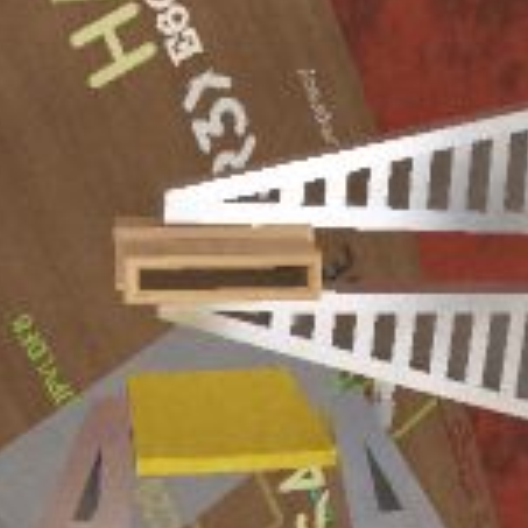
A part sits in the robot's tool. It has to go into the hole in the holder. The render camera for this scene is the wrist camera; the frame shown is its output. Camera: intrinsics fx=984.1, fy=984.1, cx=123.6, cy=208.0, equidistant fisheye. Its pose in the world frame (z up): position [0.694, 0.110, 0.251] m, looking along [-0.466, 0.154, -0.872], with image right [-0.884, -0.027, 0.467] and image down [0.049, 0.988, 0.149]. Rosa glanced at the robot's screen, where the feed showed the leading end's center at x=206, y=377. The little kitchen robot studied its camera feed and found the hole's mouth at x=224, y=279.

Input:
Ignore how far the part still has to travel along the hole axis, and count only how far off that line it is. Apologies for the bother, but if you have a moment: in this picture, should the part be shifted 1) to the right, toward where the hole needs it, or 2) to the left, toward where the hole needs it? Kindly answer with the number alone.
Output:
1
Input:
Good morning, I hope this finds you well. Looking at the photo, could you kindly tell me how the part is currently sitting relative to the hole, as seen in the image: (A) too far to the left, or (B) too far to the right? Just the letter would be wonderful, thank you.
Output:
A
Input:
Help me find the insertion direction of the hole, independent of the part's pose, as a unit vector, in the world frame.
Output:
[-0.47, 0.00, -0.88]
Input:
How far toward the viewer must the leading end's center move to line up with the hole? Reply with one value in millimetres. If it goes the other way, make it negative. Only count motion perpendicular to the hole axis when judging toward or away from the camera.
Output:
13.2
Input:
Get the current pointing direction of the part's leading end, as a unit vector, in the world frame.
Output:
[-0.43, 0.00, -0.90]
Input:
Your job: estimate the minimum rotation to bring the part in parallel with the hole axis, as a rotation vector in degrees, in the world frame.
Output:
[0, 2, 0]
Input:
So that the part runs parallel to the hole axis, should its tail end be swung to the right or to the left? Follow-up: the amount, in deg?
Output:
Left, 2 deg
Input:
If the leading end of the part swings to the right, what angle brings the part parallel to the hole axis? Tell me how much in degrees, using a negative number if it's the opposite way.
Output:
2
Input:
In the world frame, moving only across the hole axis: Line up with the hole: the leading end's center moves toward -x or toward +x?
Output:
-x
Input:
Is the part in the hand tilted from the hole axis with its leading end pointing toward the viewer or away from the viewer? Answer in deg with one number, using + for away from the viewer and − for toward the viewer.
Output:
-1
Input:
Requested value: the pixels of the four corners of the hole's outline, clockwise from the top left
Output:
x=137, y=270, x=309, y=266, x=309, y=288, x=137, y=291
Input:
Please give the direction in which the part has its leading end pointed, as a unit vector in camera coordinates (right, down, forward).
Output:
[-0.04, -0.16, 0.99]
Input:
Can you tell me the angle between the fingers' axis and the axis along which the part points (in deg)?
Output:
27 deg
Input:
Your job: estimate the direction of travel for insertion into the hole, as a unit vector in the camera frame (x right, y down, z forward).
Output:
[0.00, -0.15, 0.99]
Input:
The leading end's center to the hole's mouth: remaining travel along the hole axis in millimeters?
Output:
Can't tell exactly from nearly end-on: about 0 to 3 mm. A side view would settle it.
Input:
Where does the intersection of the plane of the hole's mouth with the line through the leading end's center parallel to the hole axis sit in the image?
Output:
x=205, y=375
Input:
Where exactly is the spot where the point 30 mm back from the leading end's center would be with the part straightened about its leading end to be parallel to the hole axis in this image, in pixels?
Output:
x=226, y=457
